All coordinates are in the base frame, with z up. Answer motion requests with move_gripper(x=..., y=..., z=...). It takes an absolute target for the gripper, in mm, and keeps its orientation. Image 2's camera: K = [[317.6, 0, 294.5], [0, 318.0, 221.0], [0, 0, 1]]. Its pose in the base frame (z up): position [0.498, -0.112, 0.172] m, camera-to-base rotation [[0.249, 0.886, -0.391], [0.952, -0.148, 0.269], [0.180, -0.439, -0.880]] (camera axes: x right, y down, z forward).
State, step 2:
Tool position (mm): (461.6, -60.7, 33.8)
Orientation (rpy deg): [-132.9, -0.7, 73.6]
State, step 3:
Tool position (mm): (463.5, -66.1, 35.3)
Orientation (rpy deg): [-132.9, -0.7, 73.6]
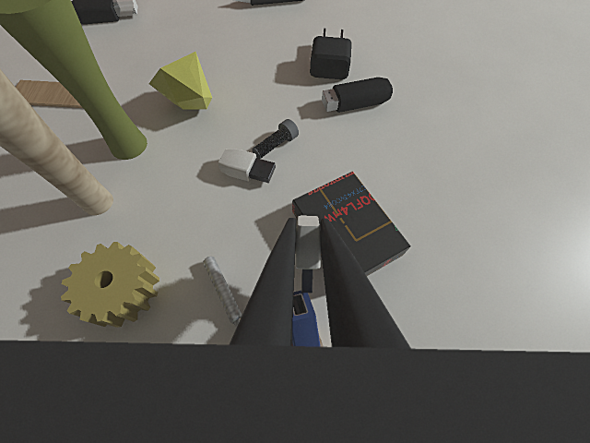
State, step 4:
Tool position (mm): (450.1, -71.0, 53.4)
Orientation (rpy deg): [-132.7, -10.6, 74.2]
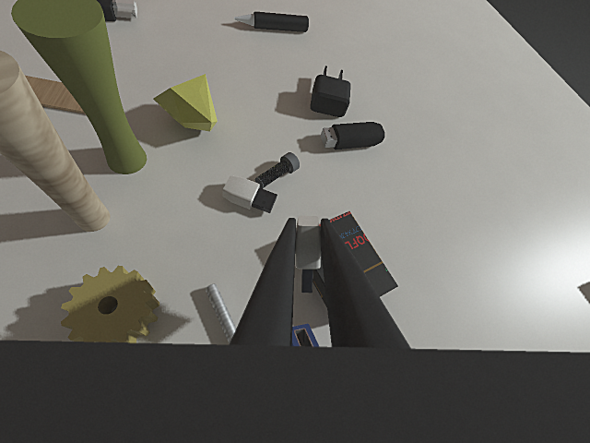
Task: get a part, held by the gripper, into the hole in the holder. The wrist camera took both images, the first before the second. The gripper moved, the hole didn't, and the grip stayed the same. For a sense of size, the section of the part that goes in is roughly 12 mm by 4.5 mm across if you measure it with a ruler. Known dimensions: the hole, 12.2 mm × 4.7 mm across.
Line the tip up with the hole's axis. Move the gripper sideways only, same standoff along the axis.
move_gripper(x=454.9, y=-74.4, z=57.6)
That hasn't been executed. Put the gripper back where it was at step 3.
move_gripper(x=463.5, y=-66.1, z=35.3)
